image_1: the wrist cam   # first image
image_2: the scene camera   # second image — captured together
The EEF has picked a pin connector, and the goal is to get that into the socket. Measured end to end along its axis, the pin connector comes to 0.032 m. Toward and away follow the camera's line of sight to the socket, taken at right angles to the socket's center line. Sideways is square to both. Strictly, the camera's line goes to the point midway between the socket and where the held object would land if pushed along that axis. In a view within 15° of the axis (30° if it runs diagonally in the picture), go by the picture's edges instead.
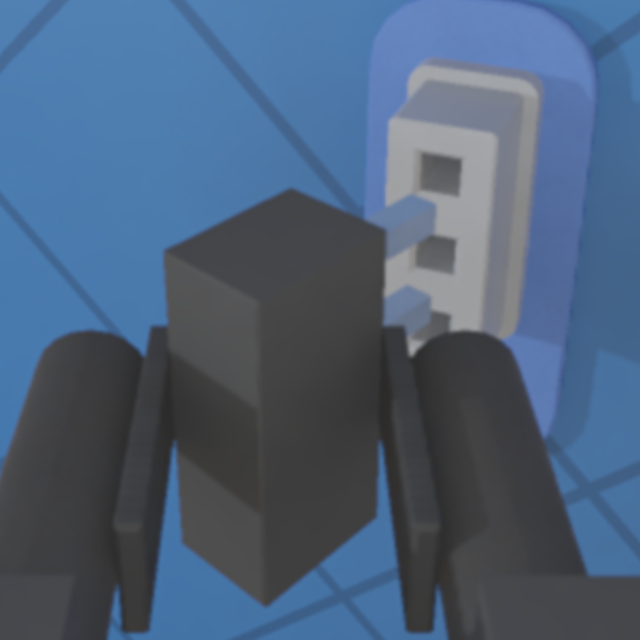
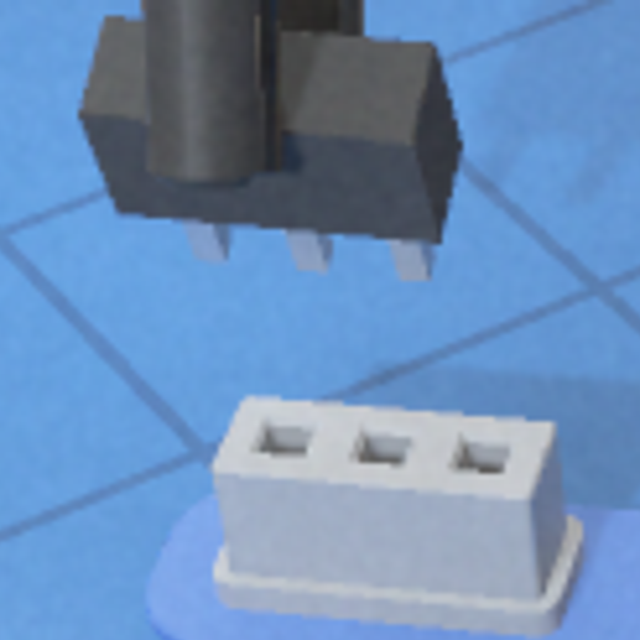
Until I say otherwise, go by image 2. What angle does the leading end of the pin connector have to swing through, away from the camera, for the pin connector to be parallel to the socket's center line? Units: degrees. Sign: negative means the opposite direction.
-20

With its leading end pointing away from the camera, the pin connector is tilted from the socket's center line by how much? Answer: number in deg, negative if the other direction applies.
20

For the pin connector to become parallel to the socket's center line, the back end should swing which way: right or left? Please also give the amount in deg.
right, 6 degrees

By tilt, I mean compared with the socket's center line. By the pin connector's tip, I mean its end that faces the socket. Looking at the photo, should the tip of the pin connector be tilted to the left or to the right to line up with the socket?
To the left.

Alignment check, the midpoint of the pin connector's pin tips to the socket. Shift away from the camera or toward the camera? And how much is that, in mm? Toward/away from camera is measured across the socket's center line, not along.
toward, 6 mm

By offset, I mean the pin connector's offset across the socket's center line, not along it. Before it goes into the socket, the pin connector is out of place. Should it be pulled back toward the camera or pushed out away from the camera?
Pulled back
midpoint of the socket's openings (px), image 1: (434, 256)
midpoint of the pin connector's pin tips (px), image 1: (418, 303)
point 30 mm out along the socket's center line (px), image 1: (359, 378)
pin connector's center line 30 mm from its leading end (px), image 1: (232, 425)
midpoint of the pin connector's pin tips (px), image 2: (315, 258)
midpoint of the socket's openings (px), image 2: (384, 445)
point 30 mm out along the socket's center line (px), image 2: (353, 224)
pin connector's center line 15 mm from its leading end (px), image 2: (289, 177)
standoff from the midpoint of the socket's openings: 22 mm
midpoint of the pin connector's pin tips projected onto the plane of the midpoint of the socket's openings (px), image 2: (339, 418)
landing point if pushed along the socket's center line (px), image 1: (468, 219)
